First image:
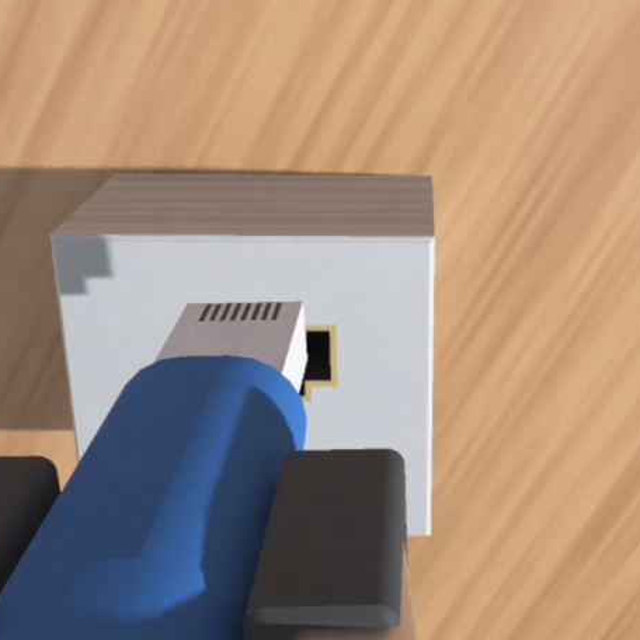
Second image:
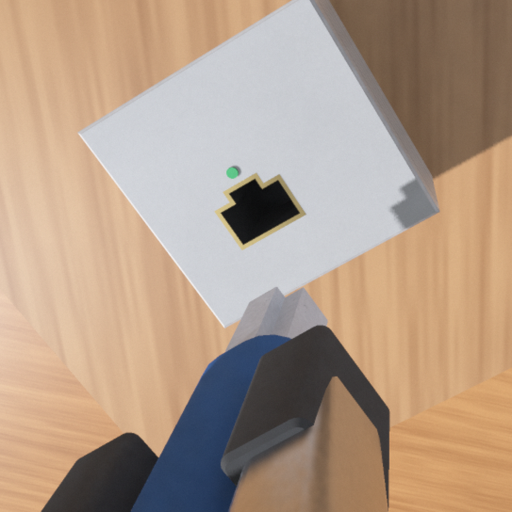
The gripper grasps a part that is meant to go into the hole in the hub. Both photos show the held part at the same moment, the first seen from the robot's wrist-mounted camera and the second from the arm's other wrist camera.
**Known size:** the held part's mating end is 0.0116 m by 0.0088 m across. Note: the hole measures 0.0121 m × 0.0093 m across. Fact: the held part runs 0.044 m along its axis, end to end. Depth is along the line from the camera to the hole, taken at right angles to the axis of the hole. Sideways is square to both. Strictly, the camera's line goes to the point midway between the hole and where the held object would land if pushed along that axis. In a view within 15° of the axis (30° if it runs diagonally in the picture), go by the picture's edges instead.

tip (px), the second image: (284,320)
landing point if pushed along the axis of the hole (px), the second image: (302,270)
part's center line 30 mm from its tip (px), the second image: (230,473)
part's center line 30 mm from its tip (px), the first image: (162,548)
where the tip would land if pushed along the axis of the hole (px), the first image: (276,259)
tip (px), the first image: (248,330)

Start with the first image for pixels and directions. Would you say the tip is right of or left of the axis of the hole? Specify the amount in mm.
left, 5 mm
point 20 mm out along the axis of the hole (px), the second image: (229,260)

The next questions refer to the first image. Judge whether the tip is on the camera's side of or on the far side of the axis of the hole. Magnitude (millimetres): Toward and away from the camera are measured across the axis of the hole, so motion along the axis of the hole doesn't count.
camera's side, 12 mm

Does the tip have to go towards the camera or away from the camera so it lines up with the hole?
away
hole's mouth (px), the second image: (260,212)
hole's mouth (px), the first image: (282,355)

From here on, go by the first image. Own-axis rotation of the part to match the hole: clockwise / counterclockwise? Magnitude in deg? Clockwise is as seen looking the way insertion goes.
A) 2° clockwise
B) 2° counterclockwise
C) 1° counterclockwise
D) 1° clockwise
A
